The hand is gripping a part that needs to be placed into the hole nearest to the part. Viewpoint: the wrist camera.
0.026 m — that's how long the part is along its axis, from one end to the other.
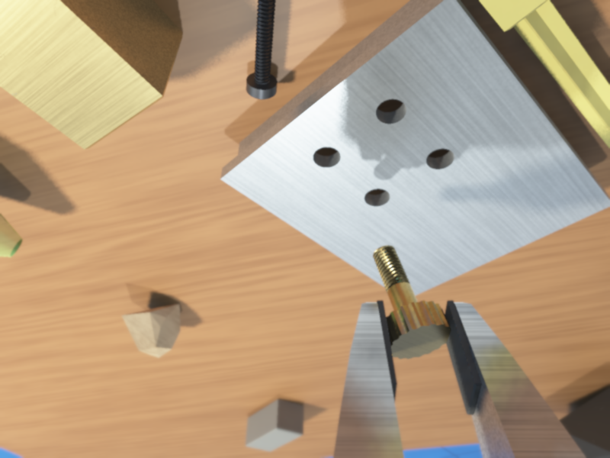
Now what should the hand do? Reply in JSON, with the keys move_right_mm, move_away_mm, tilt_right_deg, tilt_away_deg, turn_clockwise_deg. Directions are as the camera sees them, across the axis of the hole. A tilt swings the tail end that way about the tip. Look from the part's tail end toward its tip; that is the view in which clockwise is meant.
{"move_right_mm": -0.2, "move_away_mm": 1.2, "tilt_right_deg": -13, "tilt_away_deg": -1, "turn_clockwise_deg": 0}

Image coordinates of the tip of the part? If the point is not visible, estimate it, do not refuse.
[383, 252]

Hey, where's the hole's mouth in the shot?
[377, 197]

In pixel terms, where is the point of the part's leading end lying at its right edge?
[394, 249]

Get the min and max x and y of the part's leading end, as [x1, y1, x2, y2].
[372, 244, 394, 259]

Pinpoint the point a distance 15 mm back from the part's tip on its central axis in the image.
[404, 302]

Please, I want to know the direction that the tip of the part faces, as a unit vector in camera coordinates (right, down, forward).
[-0.22, -0.73, 0.65]

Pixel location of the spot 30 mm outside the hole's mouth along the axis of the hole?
[387, 288]

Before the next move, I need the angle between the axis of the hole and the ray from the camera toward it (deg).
47

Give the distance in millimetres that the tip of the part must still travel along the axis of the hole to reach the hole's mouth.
20.0 mm

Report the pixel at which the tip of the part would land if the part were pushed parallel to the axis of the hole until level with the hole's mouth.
[377, 194]
